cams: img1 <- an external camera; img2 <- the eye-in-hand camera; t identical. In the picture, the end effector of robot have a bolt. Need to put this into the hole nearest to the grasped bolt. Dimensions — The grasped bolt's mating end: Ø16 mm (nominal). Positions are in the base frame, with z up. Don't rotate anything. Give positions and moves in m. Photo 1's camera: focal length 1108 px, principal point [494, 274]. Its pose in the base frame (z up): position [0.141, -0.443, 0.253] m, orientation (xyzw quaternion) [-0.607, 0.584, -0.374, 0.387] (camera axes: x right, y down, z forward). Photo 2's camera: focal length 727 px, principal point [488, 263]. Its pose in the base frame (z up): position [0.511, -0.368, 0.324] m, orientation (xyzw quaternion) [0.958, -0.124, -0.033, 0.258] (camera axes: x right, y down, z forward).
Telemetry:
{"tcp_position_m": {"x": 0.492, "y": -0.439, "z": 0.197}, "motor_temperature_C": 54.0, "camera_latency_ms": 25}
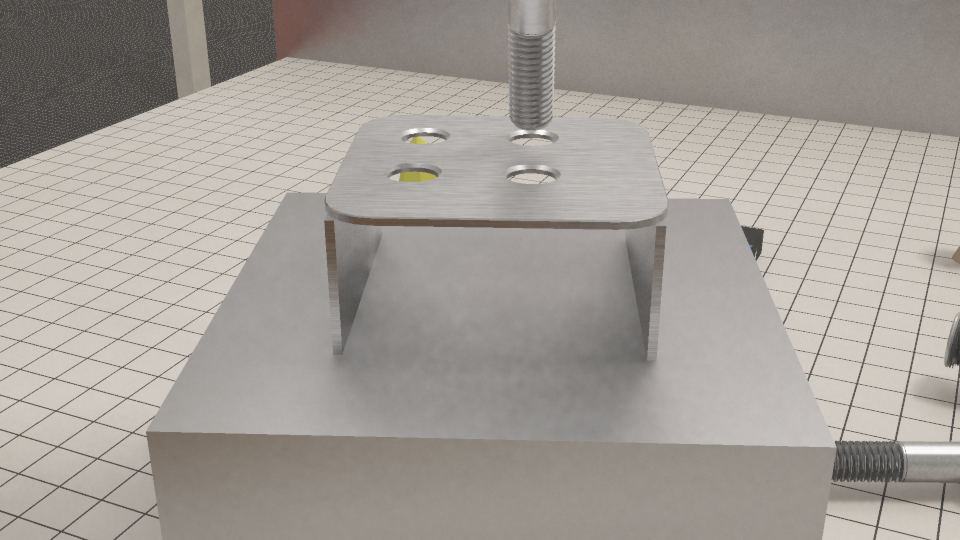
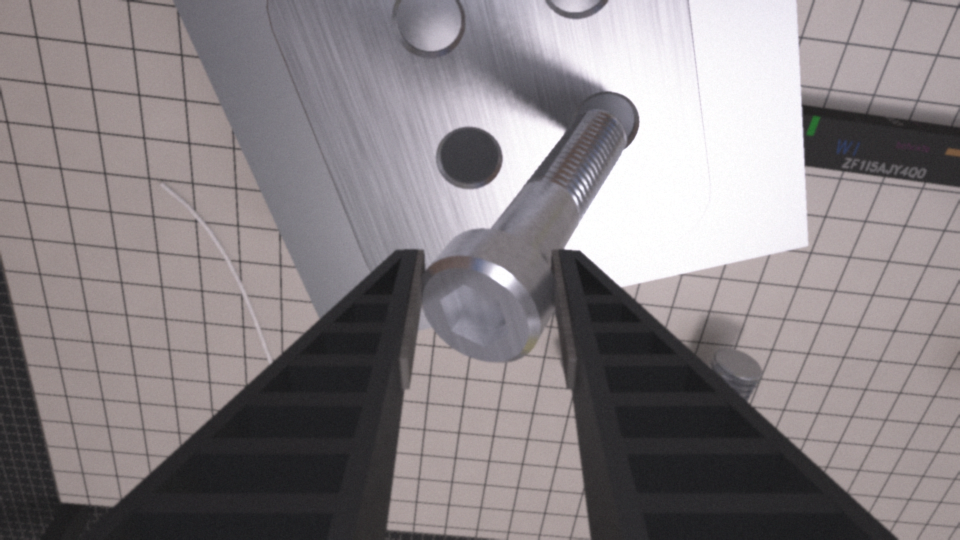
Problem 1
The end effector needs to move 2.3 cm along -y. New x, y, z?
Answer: {"x": 0.492, "y": -0.462, "z": 0.197}
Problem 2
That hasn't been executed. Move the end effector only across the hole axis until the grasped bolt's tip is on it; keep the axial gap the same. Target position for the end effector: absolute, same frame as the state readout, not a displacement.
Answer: {"x": 0.495, "y": -0.440, "z": 0.197}
